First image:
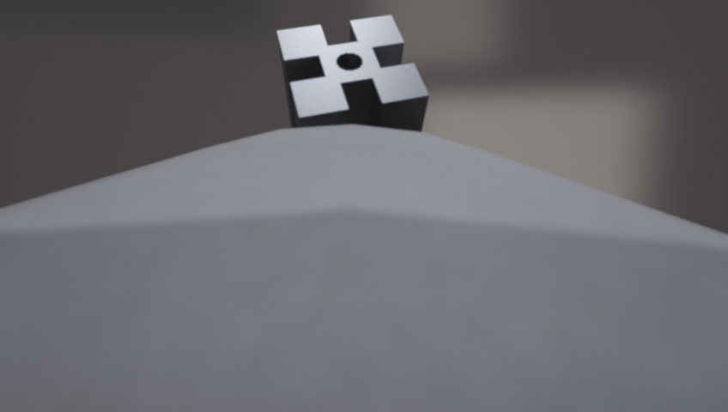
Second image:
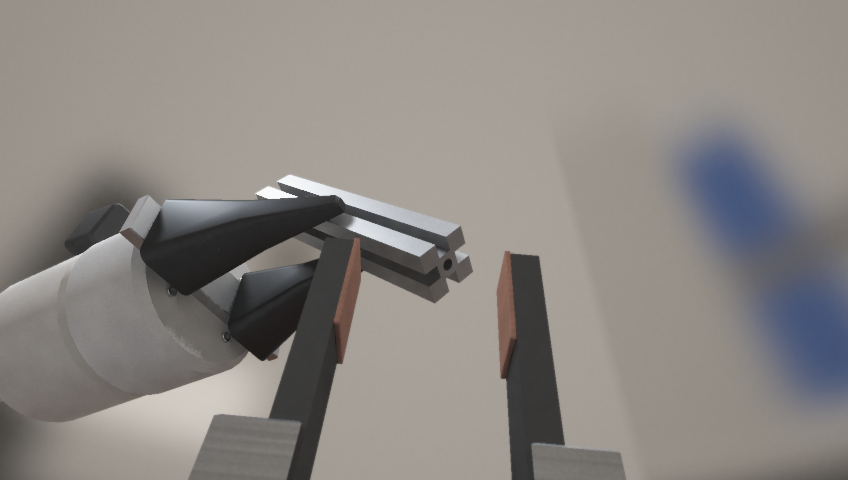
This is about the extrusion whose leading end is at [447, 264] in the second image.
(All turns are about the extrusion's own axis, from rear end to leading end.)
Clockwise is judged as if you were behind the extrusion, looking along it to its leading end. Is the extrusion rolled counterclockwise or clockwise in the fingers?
Counterclockwise

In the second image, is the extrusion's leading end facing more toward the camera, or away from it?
Toward
